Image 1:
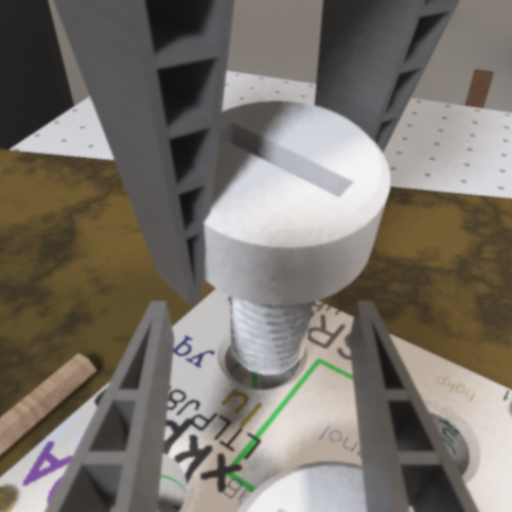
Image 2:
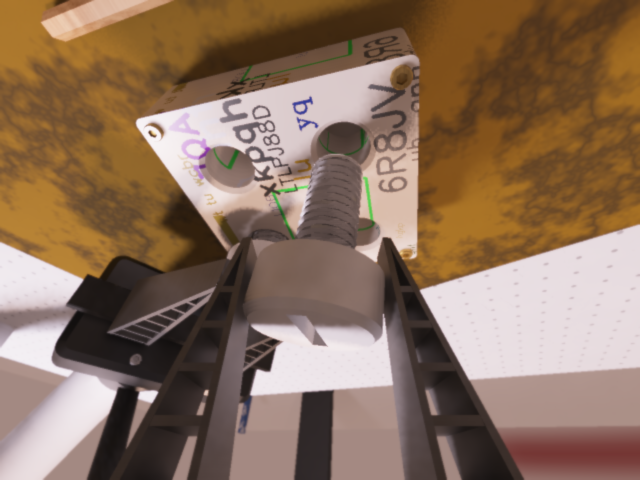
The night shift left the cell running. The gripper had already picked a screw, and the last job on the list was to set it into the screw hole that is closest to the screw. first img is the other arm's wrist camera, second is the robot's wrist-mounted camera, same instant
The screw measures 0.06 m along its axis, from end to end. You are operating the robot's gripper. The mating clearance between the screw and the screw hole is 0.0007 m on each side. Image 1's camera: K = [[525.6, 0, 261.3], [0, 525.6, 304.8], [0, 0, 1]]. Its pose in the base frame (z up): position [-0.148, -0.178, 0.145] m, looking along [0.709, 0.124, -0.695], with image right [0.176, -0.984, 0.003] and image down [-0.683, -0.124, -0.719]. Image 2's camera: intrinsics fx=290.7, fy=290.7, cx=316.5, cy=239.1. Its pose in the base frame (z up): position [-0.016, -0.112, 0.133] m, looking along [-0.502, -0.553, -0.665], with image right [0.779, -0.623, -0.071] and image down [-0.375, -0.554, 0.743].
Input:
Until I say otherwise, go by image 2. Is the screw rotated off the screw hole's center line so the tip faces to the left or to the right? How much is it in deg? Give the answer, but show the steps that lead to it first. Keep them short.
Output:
Tip at (337,173)
50 mm back along its center line: (316,296)
If it were straight, that would be at (333,285)
The difference has a component of 17.7 px to the left
At about 3.64 px/mm, that's 17.7 / 3.64 = 4.9 mm
Its back end leans asin(4.9 / 50) = 6° that way, so its tip points to the right
So: 6° right
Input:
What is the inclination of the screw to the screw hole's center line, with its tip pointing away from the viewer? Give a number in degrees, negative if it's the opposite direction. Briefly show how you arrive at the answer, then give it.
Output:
If it were straight, the screw would be seen about 35° from end-on
It's seen about 44° from end-on
Its back end leans 44 - 35 = 9° away from the viewer, so its tip points toward the viewer
So: -9
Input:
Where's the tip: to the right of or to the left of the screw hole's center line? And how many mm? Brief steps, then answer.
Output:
Tip at (337,173), screw hole at (343,150)
Gap along the axis ≈ 9.0 mm
Pushed straight in, it lands at (338,159)
Its miss has a component of 4.5 px to the left
Scale that way ≈ 2.55 px/mm
Offset = 4.5 / 2.55 = 1.8 mm
So: 1.8 mm left
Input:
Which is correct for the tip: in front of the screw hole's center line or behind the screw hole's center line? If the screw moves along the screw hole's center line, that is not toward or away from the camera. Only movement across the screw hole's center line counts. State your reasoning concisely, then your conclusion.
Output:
Image 2: tip at (337,173), screw hole at (343,150)
Image 1: tip at (268,343), screw hole at (262,353)
Let g be the gap along the axis, d the offset away from image 2's camera, and s the offset to the right in image 2
s ≈ -1.8 mm
In image 2 it looks 8.1 mm out along the axis: 0.52 g + 0.86 d + 0.01 s = 8.1
In image 1 it looks 2.7 mm out along the axis: 0.65 g - 0.55 d + 0.52 s = 2.7
Solving: g = 9.0 mm, d = 4.0 mm
So: Behind
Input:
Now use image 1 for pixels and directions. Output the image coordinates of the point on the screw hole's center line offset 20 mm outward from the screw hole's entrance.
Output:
(262,302)
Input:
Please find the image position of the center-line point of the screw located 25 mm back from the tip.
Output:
(272,285)
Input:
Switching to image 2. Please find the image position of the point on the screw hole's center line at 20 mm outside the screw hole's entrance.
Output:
(342,182)
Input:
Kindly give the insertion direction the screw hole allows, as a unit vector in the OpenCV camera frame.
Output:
[0.07, -0.74, 0.67]
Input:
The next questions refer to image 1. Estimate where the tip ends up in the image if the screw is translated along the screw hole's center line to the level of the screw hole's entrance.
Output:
(267,365)
